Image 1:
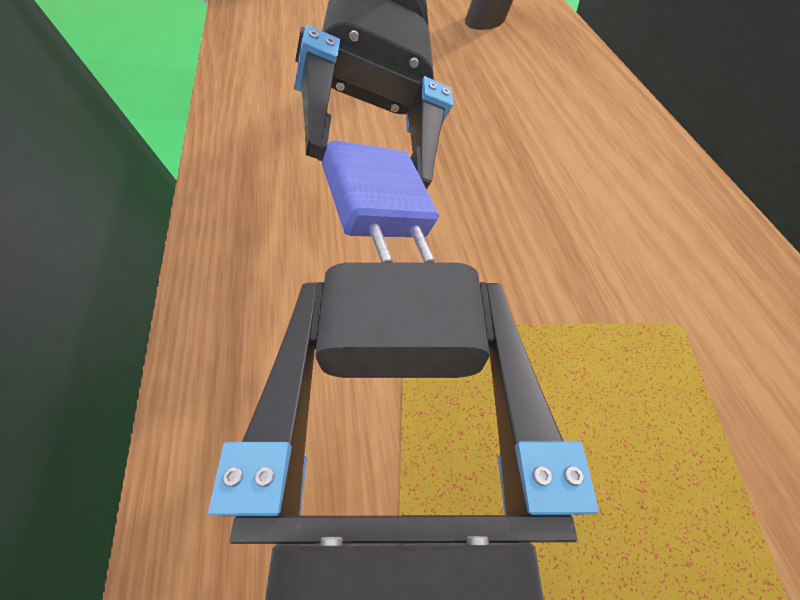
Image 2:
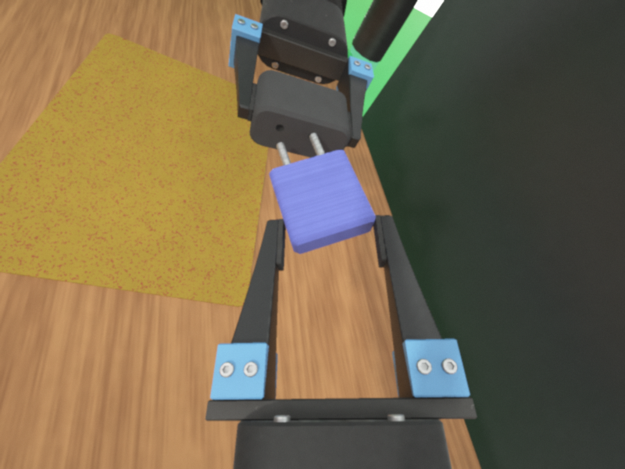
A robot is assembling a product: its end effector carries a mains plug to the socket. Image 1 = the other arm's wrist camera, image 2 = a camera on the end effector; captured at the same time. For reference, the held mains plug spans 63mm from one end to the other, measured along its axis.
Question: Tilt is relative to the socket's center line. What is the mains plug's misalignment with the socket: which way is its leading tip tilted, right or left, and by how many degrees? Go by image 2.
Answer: Left, 18 degrees
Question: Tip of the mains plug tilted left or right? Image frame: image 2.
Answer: Left
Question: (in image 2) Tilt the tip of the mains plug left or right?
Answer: Right
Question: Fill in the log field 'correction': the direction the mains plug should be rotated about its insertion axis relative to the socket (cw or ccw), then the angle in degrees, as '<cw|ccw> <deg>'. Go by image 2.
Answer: cw 22
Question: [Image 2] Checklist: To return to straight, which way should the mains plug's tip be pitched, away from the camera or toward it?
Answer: The tip should be pitched 3° away from the camera.
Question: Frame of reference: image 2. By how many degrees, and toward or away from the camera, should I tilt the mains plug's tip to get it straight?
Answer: 3 degrees, away from the camera.
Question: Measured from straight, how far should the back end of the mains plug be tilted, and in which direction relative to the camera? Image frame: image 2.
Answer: 3°, toward the camera
